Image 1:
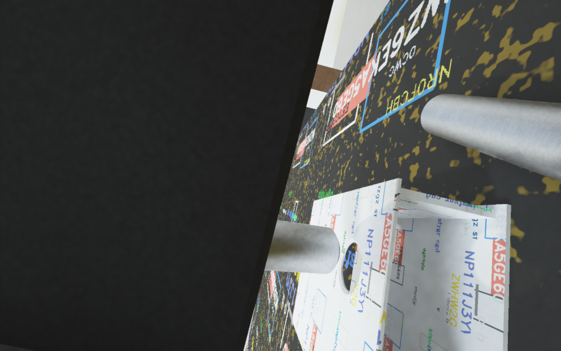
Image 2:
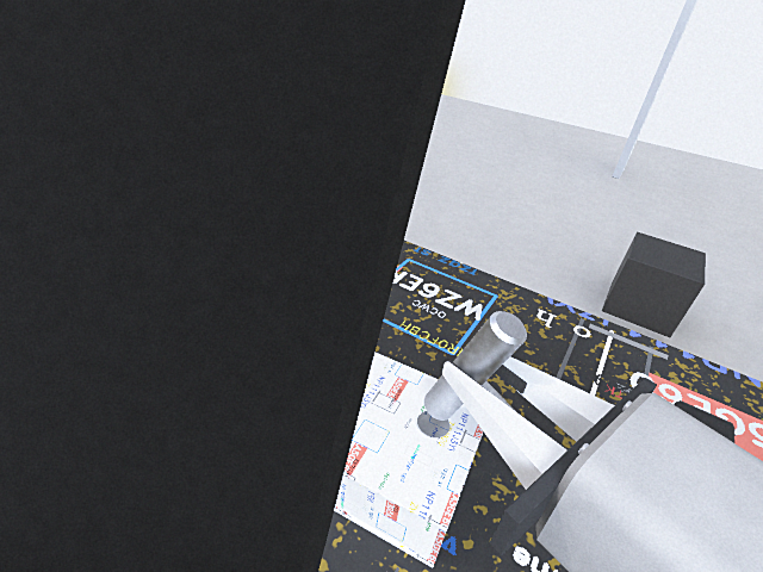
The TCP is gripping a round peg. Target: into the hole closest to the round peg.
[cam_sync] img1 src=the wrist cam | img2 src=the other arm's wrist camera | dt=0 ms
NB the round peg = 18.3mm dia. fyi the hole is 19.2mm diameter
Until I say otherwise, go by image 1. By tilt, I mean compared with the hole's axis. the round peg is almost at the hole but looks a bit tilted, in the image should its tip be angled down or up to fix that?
its tip should be angled down.
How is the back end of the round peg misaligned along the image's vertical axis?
Tilted down
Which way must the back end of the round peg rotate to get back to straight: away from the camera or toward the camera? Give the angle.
Away from the camera, 16°
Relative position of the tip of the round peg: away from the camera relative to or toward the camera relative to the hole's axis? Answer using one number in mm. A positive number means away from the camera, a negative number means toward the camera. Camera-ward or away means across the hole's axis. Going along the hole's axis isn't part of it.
0.6
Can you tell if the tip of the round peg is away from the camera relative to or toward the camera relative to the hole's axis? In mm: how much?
Away, 0.6 mm
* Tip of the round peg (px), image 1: [329, 250]
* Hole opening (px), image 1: [348, 265]
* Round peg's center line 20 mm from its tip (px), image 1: [285, 245]
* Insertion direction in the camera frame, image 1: [0.97, 0.23, 0.07]
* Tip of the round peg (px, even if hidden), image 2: [437, 406]
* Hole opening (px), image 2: [433, 422]
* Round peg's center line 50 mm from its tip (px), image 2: [478, 360]
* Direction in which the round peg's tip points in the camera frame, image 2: [-0.31, 0.65, 0.70]
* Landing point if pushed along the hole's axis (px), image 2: [434, 416]
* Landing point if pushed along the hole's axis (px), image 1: [349, 254]
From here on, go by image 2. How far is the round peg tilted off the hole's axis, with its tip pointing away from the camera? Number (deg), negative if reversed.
7
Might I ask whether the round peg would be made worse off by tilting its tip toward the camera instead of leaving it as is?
No
